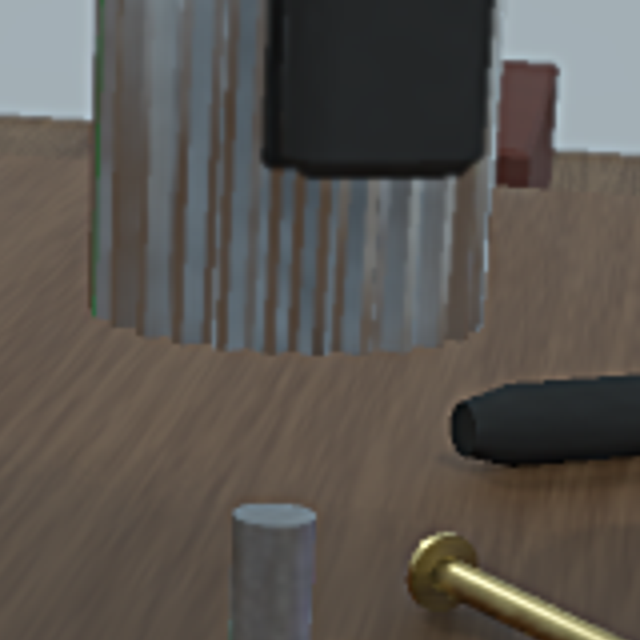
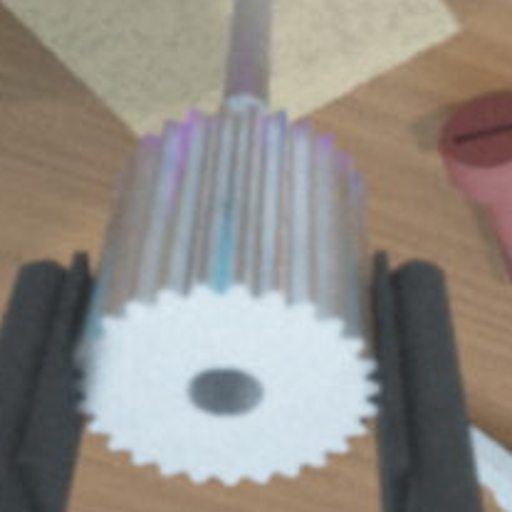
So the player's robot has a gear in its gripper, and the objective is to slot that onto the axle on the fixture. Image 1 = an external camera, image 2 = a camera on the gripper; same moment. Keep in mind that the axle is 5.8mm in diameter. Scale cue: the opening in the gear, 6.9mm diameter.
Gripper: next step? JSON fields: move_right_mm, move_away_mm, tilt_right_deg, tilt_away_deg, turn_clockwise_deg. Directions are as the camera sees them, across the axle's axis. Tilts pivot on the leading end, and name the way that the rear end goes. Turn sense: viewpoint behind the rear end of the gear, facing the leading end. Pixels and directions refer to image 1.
{"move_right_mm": -0.1, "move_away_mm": 0.4, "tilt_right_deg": 0, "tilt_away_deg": 0, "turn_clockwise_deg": 0}
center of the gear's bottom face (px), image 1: [285, 312]
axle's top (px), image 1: [274, 514]
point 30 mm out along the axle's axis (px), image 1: [293, 74]
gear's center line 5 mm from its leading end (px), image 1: [288, 238]
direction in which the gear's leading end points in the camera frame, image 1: [-0.05, 0.93, 0.36]
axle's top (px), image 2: [244, 114]
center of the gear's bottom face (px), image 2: [241, 201]
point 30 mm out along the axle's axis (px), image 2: [227, 325]
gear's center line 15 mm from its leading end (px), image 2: [231, 318]
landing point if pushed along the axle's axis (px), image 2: [247, 114]
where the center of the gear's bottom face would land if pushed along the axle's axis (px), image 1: [276, 516]
